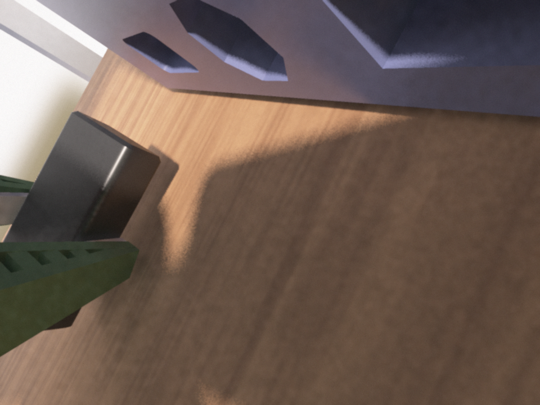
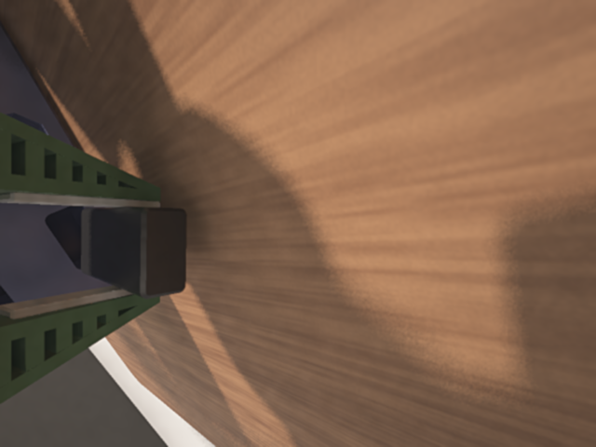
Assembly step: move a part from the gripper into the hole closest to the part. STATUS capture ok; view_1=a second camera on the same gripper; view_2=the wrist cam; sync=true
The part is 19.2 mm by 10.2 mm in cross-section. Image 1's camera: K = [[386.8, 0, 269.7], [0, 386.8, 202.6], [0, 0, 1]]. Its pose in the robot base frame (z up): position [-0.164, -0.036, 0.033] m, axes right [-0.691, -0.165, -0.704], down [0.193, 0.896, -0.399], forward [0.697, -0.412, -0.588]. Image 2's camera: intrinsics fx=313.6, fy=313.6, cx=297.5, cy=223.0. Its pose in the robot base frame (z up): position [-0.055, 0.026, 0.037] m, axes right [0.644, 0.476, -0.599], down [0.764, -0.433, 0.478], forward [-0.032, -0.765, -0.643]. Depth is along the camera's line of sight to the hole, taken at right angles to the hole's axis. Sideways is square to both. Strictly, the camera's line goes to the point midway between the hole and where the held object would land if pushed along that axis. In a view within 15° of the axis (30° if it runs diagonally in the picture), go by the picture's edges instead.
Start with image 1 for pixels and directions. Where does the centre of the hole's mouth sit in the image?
[158, 55]

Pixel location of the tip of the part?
[118, 133]

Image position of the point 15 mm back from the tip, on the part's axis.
[83, 198]

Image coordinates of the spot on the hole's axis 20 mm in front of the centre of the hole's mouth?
[109, 143]

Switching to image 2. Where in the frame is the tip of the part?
[100, 240]

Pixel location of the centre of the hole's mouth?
[80, 236]

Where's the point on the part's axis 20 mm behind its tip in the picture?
[128, 245]

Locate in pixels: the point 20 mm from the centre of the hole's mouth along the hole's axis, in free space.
[97, 238]

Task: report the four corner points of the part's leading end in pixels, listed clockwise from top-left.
[83, 210], [116, 211], [116, 268], [83, 271]

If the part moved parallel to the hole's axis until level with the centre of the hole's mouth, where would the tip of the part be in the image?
[85, 238]

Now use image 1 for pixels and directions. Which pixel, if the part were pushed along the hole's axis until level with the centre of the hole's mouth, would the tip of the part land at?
[160, 58]

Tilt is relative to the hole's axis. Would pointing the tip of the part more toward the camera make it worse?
Yes

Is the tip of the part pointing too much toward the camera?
Yes

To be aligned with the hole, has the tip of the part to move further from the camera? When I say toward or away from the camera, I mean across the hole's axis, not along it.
No

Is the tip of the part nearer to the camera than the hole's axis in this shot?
No

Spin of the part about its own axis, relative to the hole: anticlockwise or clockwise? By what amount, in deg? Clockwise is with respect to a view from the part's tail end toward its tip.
Clockwise, 29 deg

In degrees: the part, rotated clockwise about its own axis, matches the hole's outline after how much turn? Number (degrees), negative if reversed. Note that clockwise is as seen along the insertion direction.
-29

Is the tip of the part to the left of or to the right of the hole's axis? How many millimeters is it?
Right, 0.6 mm

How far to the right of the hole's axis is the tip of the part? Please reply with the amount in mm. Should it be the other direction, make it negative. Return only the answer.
0.6

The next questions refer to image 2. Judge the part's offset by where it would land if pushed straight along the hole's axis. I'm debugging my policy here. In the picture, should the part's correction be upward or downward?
Upward

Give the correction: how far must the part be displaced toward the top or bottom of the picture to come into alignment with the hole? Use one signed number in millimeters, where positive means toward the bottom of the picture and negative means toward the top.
-0.7 mm

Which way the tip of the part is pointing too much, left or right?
It points too much to the left.
